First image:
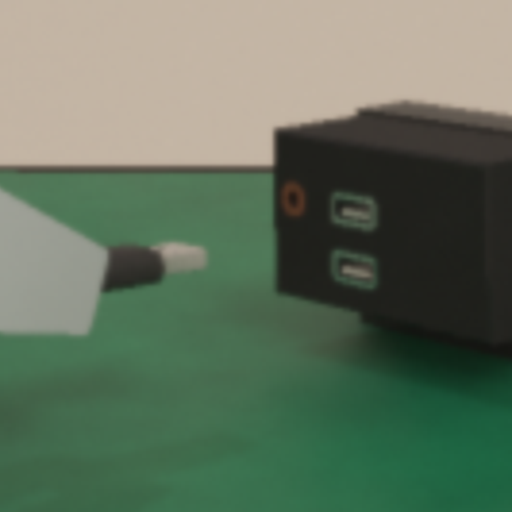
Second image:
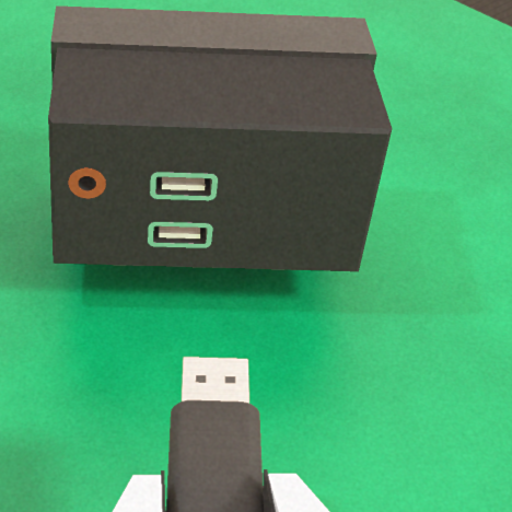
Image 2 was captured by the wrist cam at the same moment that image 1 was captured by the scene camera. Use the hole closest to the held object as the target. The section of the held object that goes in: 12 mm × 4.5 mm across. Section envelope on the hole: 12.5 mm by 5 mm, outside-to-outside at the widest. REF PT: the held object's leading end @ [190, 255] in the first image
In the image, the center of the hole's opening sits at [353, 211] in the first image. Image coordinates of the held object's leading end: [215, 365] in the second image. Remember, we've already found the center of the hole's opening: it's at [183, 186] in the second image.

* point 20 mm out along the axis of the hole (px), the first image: [290, 223]
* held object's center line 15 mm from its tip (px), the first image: [133, 265]
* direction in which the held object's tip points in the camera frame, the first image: [0.77, -0.06, 0.63]
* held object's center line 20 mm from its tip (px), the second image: [214, 449]
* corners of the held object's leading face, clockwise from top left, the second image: [183, 356], [248, 357], [246, 374], [182, 373]
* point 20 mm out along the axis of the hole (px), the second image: [186, 243]
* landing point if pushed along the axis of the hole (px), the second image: [203, 192]
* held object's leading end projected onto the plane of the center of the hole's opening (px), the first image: [366, 220]
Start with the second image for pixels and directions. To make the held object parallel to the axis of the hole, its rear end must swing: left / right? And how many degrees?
3 degrees right
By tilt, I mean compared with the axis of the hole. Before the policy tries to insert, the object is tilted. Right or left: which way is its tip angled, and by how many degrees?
Right, 3 degrees
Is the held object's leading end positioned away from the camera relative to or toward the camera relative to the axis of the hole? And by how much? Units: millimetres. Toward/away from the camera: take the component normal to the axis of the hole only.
2 mm away
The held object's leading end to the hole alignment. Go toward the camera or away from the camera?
toward
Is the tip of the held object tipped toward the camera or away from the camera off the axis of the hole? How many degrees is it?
1 degree away
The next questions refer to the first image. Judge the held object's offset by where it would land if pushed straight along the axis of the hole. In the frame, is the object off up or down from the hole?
down
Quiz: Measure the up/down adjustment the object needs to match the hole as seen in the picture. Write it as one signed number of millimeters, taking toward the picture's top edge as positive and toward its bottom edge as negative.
+3 mm
